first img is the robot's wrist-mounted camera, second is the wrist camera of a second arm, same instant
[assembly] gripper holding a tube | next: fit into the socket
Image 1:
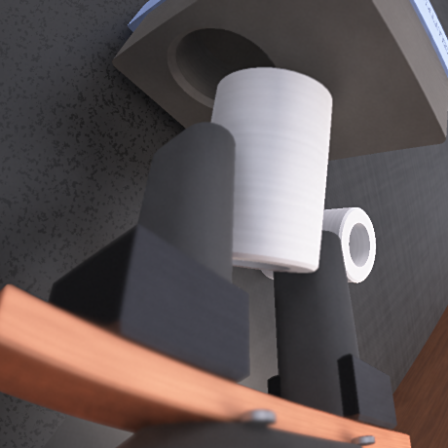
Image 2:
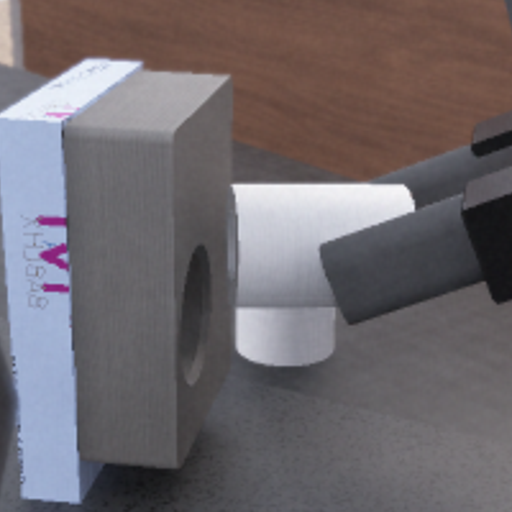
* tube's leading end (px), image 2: [231, 246]
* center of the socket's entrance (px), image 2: [196, 314]
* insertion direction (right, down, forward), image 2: [-0.99, -0.09, 0.10]
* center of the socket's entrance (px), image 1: [222, 74]
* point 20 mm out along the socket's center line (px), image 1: [195, 124]
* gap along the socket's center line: 7.0 mm
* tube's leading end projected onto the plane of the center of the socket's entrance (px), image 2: [204, 244]
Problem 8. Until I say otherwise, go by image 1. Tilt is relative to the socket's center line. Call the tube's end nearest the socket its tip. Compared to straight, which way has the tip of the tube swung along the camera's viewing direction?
Toward the camera
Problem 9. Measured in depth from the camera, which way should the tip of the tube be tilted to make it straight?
Away from the camera
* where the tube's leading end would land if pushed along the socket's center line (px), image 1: [281, 80]
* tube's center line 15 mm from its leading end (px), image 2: [289, 246]
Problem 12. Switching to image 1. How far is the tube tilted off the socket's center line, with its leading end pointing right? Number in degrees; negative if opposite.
-14
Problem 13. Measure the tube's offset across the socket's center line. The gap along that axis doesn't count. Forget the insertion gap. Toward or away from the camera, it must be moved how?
Away from the camera
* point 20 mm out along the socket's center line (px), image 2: [274, 321]
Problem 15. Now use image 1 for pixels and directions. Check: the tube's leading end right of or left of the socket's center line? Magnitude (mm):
16.2 mm right
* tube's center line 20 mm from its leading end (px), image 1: [265, 167]
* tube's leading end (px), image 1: [274, 98]
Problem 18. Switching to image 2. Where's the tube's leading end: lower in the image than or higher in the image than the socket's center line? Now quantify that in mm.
17.8 mm higher
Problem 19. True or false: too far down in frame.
False
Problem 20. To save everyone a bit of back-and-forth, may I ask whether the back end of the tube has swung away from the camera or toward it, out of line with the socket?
Away
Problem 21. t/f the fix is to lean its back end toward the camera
true
